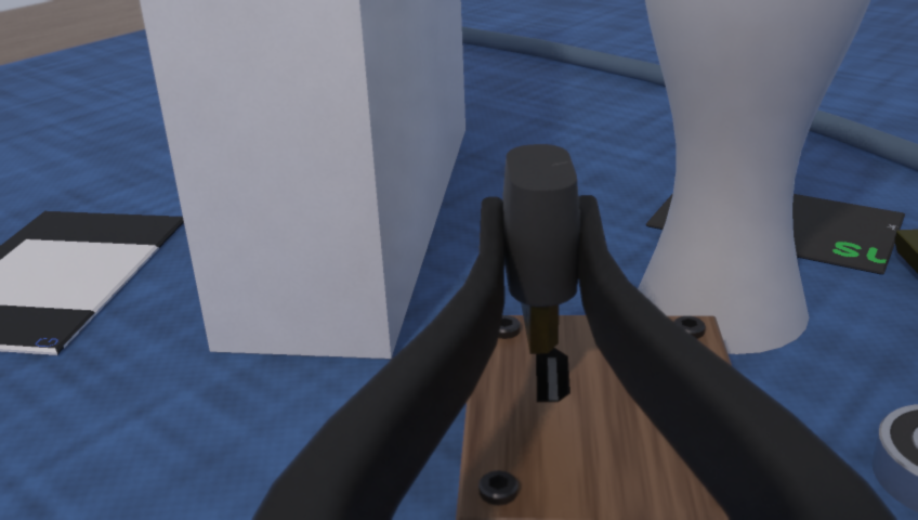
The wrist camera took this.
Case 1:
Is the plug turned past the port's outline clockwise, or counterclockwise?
counterclockwise

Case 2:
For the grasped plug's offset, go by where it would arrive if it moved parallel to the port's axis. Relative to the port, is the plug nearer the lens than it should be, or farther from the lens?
Nearer

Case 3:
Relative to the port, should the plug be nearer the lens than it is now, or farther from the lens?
Farther

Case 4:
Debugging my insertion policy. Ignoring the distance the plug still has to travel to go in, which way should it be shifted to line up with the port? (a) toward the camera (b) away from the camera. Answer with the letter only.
b

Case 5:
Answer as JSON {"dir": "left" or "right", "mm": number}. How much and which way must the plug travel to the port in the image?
{"dir": "right", "mm": 2}

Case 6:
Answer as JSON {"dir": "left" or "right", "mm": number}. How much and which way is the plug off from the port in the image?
{"dir": "left", "mm": 2}

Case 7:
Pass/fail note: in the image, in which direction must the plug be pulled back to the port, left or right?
Right

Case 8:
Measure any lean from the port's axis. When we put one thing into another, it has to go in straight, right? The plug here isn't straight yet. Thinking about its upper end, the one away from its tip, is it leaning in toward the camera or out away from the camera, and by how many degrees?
In toward the camera, 2 degrees.

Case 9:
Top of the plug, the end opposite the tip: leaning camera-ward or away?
Camera-ward
